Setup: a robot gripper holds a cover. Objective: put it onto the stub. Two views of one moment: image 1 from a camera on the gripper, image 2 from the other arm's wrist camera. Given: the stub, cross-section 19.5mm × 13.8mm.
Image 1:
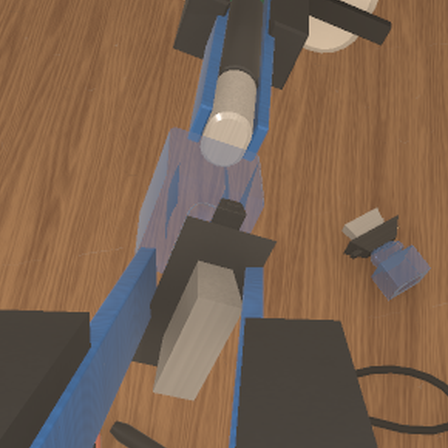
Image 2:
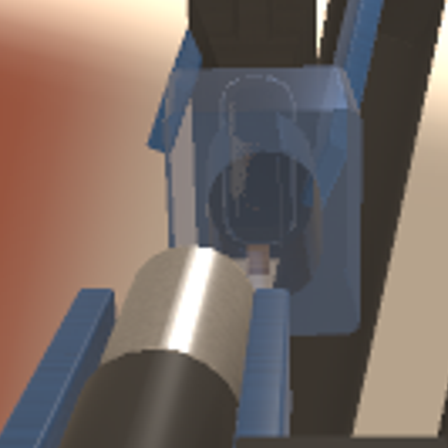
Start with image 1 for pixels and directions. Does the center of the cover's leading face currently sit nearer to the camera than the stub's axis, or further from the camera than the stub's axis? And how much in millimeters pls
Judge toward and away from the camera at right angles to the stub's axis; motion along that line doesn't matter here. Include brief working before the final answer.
Image 1: leading end at (198, 186), stub at (225, 142)
Image 2: leading end at (265, 228), stub at (194, 327)
Let g be the gap along the axis, d the offset away from image 1's camera, and s the offset to the right in image 1
s ≈ -5.6 mm
In image 1 it looks 12.5 mm out along the axis: 0.52 g + 0.85 d + 0.02 s = 12.5
In image 2 it looks 14.3 mm out along the axis: 0.39 g - 0.92 d - 0.07 s = 14.3
Solving: g = 28.9 mm, d = -2.9 mm
Answer: nearer, 2.9 mm

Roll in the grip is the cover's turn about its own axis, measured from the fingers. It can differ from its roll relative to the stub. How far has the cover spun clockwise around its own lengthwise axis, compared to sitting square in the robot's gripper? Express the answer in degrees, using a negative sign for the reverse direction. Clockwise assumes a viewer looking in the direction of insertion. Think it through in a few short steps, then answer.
Across its leading end, its midline runs from (153, 172) to (240, 199)
Square in the fingers, that would run from (152, 186) to (243, 185)
So it's rolled about 21° clockwise
Answer: 21

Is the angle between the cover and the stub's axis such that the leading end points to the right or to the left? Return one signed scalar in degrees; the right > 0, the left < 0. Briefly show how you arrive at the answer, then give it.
Leading end at (198, 186)
50 mm back along its center line: (196, 319)
If it were straight, that would be at (172, 320)
The difference has a component of 23.2 px to the right
At about 4.72 px/mm, that's 23.2 / 4.72 = 4.9 mm
Its tail end leans asin(4.9 / 50) = 6° that way, so its leading end points to the left
Answer: -6

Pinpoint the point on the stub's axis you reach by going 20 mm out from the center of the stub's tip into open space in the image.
(220, 179)

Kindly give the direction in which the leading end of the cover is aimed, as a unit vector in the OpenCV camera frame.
[-0.06, -0.67, 0.74]

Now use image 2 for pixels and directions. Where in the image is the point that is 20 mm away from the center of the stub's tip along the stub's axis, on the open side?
(210, 265)

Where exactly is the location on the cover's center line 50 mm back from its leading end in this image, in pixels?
(253, 115)

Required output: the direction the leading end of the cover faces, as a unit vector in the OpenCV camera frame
[0.08, 0.43, -0.90]

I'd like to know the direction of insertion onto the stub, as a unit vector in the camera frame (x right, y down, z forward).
[-0.01, 0.39, -0.92]

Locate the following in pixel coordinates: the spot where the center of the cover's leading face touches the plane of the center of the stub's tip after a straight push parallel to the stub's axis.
(250, 312)

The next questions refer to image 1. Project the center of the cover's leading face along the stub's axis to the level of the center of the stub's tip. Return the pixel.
(208, 130)

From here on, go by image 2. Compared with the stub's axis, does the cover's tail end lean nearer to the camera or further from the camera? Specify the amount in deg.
nearer, 1°
